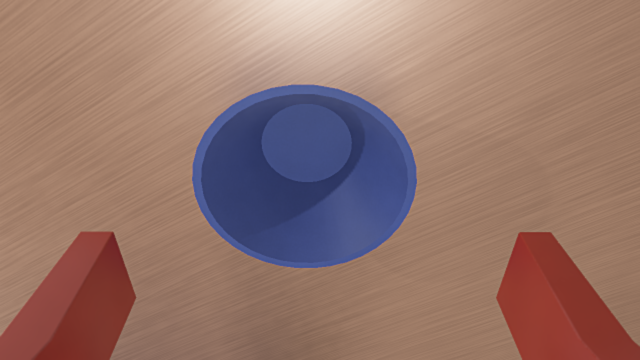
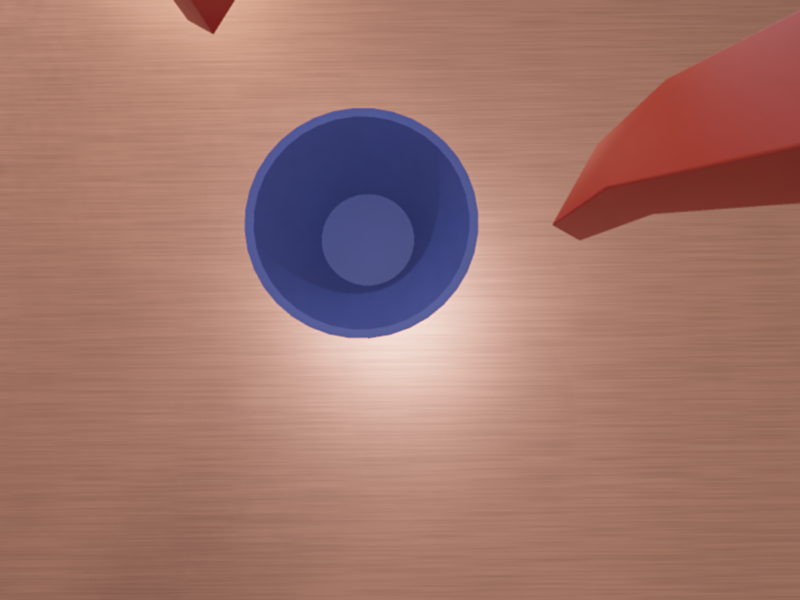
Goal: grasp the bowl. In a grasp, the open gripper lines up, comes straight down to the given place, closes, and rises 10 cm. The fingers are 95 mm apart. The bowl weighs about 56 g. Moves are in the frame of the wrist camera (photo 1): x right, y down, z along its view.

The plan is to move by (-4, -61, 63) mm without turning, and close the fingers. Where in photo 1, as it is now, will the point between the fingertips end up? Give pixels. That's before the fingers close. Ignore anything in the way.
(308, 80)

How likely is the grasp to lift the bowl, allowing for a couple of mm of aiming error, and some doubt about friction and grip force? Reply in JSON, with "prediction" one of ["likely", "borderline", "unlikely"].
{"prediction": "borderline"}
